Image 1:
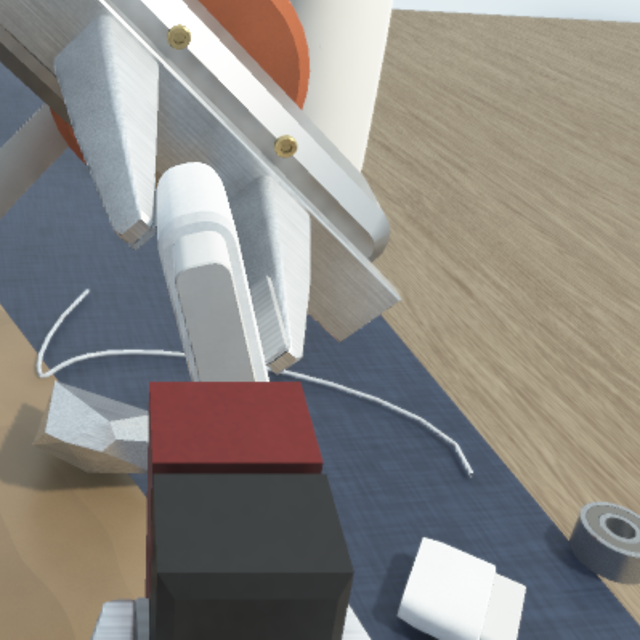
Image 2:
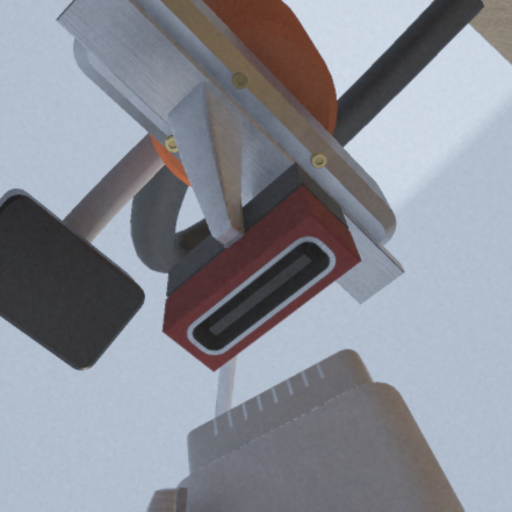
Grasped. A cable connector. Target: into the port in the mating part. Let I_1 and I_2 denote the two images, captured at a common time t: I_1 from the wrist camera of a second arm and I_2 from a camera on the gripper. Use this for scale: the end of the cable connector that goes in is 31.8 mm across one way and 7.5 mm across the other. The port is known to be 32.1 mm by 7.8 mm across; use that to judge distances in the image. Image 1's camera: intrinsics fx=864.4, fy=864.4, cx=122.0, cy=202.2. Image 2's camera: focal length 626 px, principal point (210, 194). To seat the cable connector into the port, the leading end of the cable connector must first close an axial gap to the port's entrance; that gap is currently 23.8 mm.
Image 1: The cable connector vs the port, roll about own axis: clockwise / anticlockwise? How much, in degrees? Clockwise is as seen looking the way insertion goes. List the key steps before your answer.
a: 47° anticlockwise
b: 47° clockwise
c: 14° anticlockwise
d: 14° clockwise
Across its leading end, its midline runs from (197, 375) to (253, 363)
Matched to the port, that would run from (197, 369) to (253, 369)
So it's rolled about 14° clockwise
Final answer: d
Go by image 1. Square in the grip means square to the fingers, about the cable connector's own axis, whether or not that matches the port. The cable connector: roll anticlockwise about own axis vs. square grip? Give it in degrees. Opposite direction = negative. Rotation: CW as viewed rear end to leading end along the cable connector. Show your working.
Across its leading end, its midline runs from (197, 375) to (253, 363)
Square in the fingers, that would run from (204, 386) to (246, 352)
So it's rolled about 30° anticlockwise
Final answer: 30
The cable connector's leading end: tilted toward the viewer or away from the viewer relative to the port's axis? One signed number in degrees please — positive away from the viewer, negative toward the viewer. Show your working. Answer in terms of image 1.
Leading end at (225, 369)
30 mm back along its center line: (207, 271)
If it were straight, that would be at (206, 252)
The difference has a component of 18.3 px away from the viewer
At about 5.16 px/mm, that's 18.3 / 5.16 = 3.5 mm
Its rear end leans asin(3.5 / 30) = 7° that way, so its leading end points toward the viewer
Final answer: -7
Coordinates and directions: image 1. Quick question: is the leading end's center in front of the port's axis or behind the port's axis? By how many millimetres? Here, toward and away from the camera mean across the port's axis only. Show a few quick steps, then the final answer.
Image 1: leading end at (225, 369), port at (214, 520)
Image 2: leading end at (275, 405), port at (258, 298)
Let g be the gap along the axis, d the offset away from image 1's camera, and s the offset to the right in image 1
s ≈ 3.8 mm
In image 1 it looks 18.6 mm out along the axis: 0.75 g - 0.67 d + 0.02 s = 18.6
In image 2 it looks 0.8 mm across the axis (right is positive): 0.88 d + 0.47 s = 0.8
Solving: g = 23.7 mm, d = -1.1 mm
Final answer: In front, 1.1 mm
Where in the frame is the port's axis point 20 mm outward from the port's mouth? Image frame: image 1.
(200, 398)
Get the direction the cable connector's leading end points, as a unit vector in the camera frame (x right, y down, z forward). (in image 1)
[-0.01, 0.36, -0.93]
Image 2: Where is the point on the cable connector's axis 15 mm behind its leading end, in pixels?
(295, 478)
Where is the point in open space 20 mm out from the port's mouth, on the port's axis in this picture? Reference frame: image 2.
(267, 370)
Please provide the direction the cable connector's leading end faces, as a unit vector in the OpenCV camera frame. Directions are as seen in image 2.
[-0.09, -0.38, 0.92]
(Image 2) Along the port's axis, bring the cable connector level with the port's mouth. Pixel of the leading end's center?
(264, 314)
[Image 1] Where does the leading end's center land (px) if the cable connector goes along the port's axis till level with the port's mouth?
(248, 509)
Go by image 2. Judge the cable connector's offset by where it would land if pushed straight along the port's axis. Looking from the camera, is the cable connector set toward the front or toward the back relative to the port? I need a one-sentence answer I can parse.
It is set toward the back.
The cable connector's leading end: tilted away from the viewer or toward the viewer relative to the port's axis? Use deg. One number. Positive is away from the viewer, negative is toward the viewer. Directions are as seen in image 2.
3
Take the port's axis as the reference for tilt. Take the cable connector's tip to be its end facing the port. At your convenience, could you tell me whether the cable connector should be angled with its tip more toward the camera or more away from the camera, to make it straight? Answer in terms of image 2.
Toward
